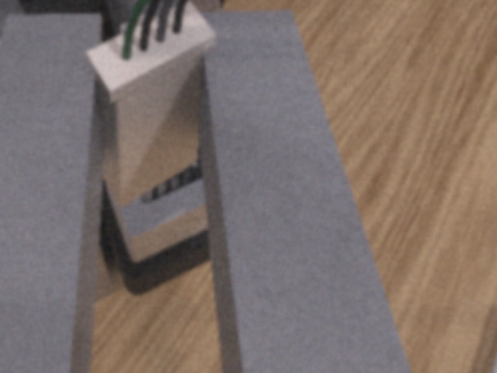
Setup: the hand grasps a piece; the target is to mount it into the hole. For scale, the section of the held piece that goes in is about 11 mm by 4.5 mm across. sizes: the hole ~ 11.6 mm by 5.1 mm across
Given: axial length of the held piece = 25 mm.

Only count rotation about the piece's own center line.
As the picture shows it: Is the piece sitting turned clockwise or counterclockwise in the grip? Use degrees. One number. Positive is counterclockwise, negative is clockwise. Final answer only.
30

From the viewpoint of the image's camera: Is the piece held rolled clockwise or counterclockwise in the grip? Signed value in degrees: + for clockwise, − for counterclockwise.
-30

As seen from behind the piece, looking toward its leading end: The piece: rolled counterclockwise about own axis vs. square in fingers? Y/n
Yes

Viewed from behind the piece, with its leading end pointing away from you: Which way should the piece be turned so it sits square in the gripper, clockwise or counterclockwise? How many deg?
30° clockwise
